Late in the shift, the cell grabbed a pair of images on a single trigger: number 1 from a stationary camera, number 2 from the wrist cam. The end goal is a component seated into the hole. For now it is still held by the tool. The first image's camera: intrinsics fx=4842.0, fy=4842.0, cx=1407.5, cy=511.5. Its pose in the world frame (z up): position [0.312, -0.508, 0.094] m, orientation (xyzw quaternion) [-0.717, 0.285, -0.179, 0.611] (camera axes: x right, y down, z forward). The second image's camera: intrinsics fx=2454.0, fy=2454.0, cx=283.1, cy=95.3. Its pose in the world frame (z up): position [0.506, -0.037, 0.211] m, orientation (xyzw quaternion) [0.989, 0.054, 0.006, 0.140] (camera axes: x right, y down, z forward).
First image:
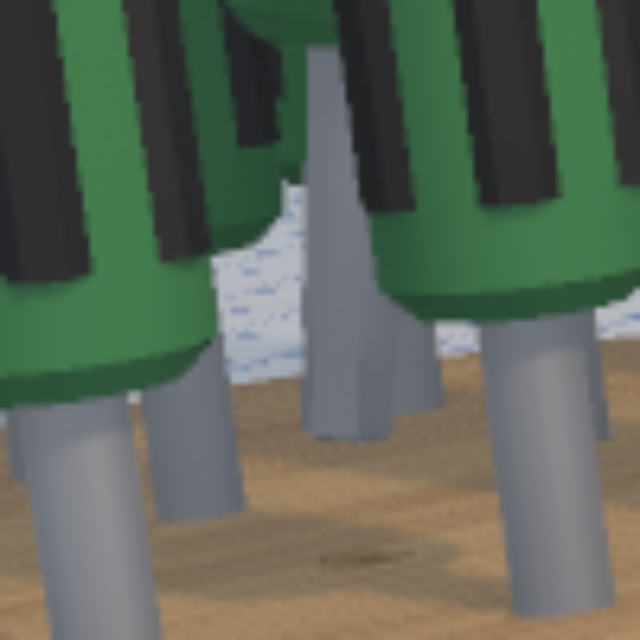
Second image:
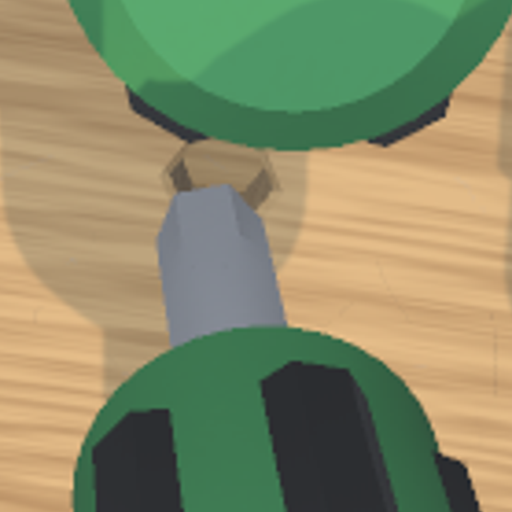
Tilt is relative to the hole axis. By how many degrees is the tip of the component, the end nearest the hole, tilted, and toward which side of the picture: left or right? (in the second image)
7° to the left
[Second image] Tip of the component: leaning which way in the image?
Left
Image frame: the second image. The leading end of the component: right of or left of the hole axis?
left
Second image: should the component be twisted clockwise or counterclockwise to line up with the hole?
clockwise
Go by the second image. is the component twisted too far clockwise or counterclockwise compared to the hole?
counterclockwise
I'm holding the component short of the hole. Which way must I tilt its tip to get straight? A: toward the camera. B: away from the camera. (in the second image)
B
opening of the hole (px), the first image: [370, 555]
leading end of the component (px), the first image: [347, 435]
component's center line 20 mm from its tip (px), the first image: [353, 219]
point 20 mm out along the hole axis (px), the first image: [341, 342]
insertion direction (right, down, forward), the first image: [0.09, 0.98, 0.19]
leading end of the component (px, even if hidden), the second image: [208, 227]
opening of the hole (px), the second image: [221, 184]
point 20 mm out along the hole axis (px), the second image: [214, 265]
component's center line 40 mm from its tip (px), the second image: [258, 494]
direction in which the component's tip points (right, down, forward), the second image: [-0.11, -0.38, 0.92]
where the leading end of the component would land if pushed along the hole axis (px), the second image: [213, 183]
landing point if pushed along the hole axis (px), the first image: [363, 557]
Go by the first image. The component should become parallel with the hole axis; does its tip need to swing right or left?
right
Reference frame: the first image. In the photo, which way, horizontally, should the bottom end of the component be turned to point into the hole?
Right
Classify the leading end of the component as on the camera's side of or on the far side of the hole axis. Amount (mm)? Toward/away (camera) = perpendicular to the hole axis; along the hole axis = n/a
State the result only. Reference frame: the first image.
camera's side, 0.3 mm
